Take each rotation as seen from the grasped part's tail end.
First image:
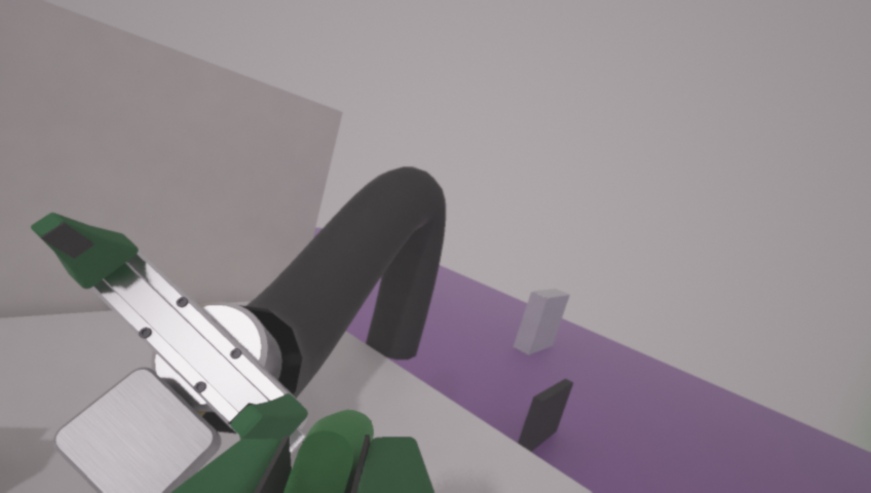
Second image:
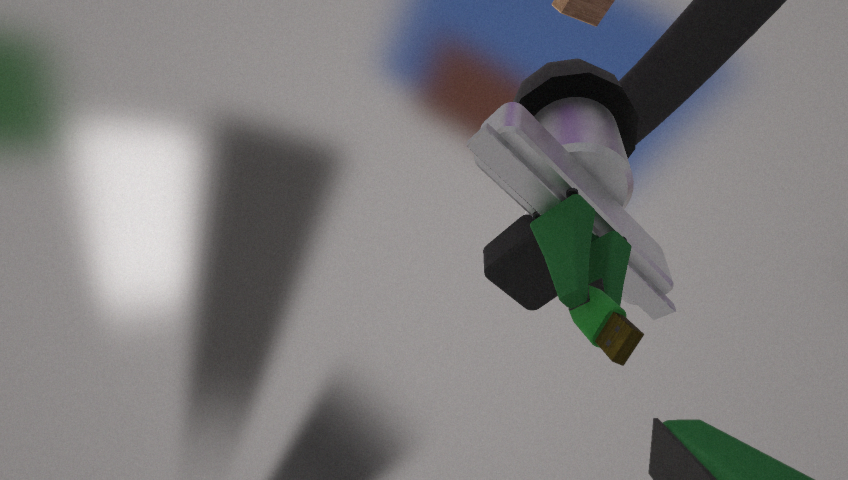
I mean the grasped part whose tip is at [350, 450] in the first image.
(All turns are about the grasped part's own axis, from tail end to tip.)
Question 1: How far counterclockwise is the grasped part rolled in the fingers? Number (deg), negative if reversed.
-17
